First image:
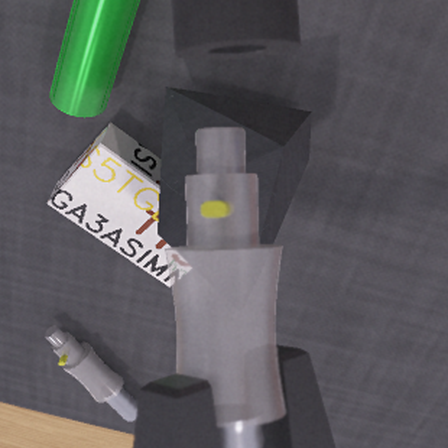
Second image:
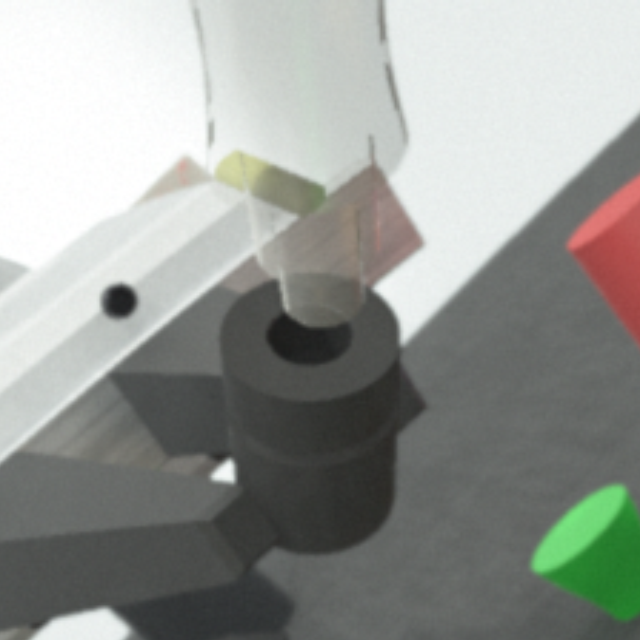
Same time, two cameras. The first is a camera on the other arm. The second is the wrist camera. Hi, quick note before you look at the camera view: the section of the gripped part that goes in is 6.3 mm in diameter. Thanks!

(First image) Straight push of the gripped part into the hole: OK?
No. Tilt the gripped part's rear end 3 degrees right and 3 degrees farther from the camera, pivoting on its leading end. Shift the gripped part 2.9 mm right and 4.8 mm closer to the camera. Then guide it straight in.
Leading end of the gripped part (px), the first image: (220, 129)
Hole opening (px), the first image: (237, 50)
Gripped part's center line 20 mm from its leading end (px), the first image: (224, 282)
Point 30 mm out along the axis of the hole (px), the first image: (254, 289)
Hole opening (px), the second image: (310, 333)
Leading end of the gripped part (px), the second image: (324, 300)
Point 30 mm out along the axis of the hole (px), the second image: (301, 48)
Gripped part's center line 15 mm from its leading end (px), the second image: (307, 153)
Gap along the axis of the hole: 9.5 mm
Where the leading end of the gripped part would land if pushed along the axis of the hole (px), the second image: (326, 380)
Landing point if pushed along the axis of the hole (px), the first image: (215, 57)
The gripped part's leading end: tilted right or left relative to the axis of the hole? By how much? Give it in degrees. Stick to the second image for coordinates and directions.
4 degrees right
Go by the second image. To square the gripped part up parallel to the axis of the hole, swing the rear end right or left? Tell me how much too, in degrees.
4 degrees right
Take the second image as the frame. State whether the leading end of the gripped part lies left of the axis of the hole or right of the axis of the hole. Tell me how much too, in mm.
1.2 mm right
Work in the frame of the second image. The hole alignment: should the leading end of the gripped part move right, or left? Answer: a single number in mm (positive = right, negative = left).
-1.2
